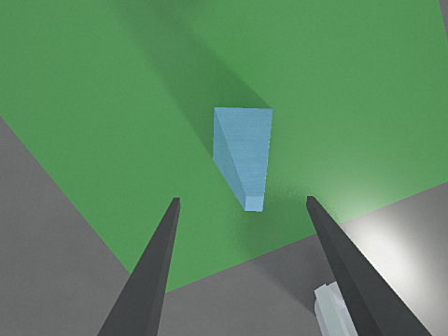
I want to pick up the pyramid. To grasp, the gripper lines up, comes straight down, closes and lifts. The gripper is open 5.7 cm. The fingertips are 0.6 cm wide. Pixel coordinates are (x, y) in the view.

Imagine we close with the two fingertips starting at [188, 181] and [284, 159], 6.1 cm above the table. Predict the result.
It's held firmly, and lifts cleanly.
